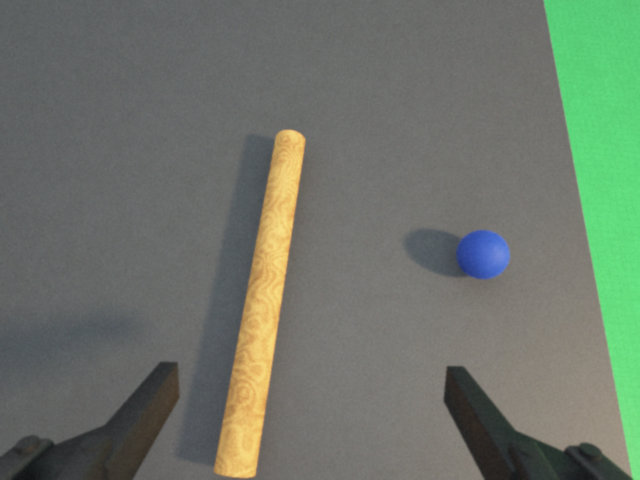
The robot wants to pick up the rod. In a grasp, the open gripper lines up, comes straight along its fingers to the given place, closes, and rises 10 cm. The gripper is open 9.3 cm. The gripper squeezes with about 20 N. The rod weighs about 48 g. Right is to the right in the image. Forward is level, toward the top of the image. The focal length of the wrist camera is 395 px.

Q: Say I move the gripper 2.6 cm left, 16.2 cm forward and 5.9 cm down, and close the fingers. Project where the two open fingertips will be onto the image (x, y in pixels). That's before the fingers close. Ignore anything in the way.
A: [201, 119] and [345, 123]

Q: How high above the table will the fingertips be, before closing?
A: 4.7 cm

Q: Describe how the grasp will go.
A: The fingers miss it, and close on air.

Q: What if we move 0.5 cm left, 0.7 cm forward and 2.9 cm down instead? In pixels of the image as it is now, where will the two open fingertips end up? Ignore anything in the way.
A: [191, 368] and [410, 371]

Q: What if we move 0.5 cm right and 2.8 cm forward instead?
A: [203, 301] and [450, 305]

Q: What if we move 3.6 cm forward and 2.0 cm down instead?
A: [204, 294] and [419, 298]

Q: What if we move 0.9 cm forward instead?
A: [182, 354] and [441, 358]

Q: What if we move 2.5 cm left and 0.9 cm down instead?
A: [119, 381] and [371, 385]

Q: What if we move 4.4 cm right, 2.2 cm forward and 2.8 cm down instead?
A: [307, 331] and [518, 334]

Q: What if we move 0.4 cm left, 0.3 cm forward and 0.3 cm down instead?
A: [172, 372] and [430, 376]

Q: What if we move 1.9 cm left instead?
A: [124, 380] and [391, 384]
